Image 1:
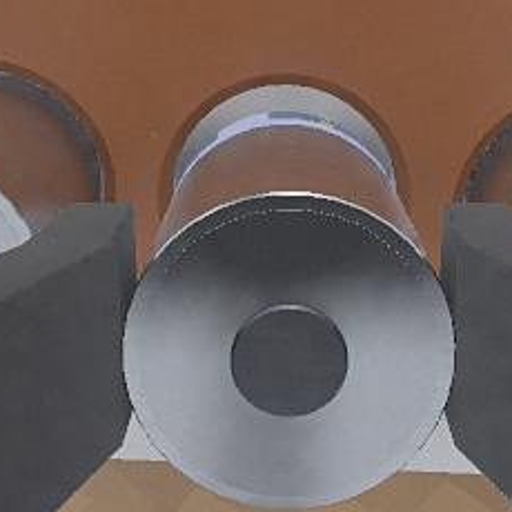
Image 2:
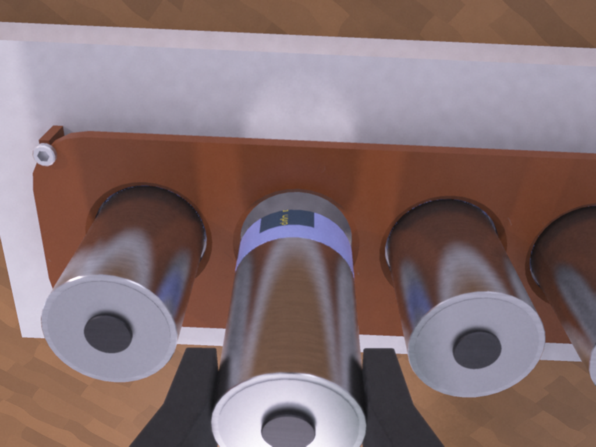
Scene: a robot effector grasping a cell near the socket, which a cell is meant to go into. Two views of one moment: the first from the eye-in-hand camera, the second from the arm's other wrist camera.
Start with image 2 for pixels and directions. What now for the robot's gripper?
Swing the cell's tail end 4° toward the camera, pivoting on its tip. Move the cell 1 mm away from the camera. Then guide it straight in.
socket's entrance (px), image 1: (284, 200)
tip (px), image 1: (284, 225)
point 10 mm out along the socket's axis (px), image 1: (284, 219)
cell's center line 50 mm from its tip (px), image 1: (288, 325)
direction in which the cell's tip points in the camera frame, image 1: [-0.01, -0.29, 0.96]
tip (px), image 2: (295, 256)
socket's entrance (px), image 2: (295, 245)
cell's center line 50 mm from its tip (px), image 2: (290, 388)
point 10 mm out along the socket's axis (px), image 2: (295, 263)
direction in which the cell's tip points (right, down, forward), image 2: [0.02, -0.55, 0.83]
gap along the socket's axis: 8 mm
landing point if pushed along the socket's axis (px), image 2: (295, 242)
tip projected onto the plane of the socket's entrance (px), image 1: (284, 209)
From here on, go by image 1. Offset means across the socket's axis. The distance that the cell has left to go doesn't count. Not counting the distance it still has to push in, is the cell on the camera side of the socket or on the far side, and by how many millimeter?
On the far side, 1 mm.
